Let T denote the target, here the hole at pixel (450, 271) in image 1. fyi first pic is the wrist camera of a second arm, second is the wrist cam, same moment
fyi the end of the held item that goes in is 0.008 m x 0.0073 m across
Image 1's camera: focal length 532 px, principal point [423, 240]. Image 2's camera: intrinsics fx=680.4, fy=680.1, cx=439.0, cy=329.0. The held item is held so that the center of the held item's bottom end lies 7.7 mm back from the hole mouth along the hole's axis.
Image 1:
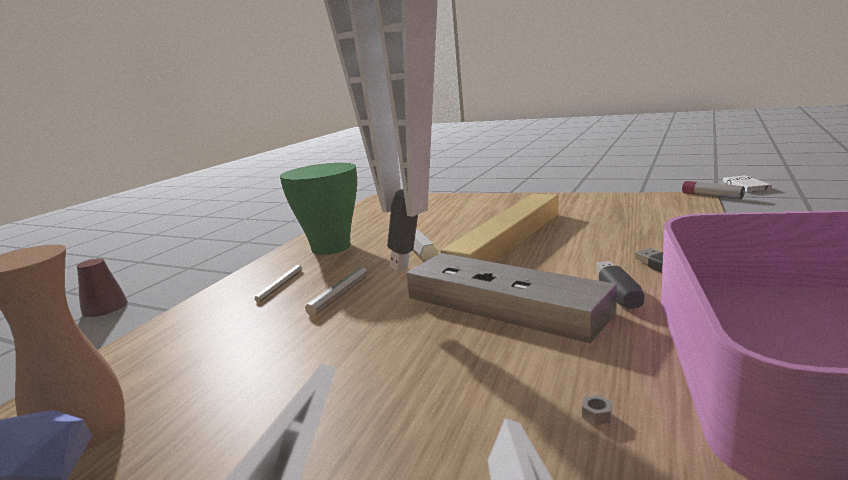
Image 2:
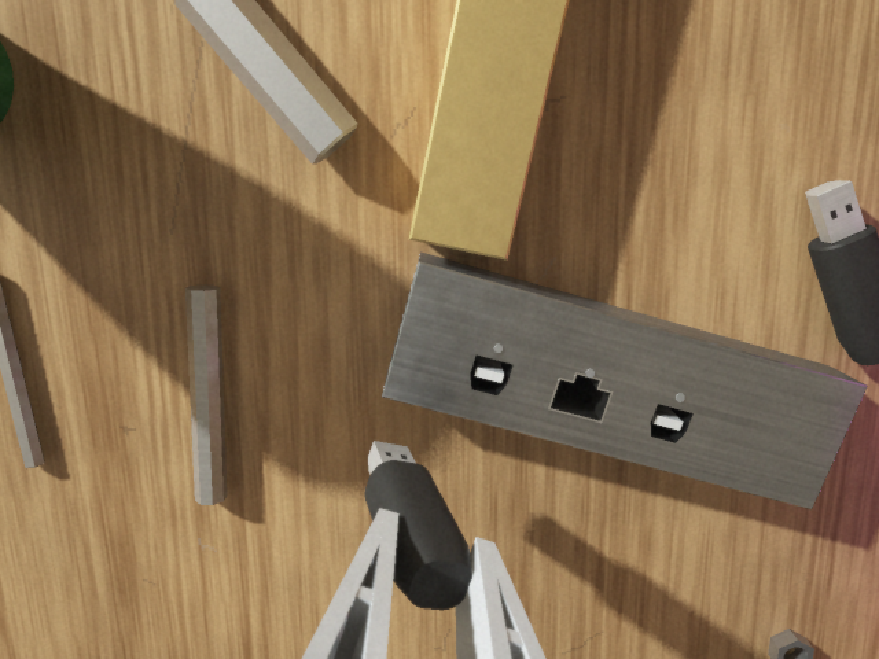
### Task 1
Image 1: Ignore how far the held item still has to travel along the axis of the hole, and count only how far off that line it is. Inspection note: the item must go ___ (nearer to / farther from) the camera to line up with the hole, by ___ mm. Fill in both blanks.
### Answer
Farther from, 5 mm

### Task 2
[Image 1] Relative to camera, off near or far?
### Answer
Near

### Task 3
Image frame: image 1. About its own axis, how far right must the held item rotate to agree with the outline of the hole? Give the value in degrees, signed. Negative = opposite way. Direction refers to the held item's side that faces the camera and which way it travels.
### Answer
+3

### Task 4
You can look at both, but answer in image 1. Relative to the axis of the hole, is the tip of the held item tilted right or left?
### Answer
left

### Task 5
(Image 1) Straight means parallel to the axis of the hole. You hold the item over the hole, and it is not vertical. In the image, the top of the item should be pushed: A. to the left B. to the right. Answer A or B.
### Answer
A

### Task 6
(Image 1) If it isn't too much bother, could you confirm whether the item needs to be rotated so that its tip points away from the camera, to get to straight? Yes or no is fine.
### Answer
No
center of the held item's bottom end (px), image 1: [398, 267]
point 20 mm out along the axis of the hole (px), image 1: [447, 236]
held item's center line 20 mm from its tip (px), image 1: [401, 234]
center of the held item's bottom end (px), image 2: [385, 457]
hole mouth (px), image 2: [489, 376]
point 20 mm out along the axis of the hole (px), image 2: [497, 407]
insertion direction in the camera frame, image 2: [0.00, -0.24, 0.97]
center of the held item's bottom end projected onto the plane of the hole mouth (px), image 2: [387, 443]
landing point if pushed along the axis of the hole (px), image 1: [399, 280]

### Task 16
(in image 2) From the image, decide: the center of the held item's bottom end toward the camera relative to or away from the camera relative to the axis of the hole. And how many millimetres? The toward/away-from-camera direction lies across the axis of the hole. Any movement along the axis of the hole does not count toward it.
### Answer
away, 16 mm

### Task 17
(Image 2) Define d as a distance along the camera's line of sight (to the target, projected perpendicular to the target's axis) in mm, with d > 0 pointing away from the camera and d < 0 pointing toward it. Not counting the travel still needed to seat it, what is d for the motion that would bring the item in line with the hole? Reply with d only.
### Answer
-16
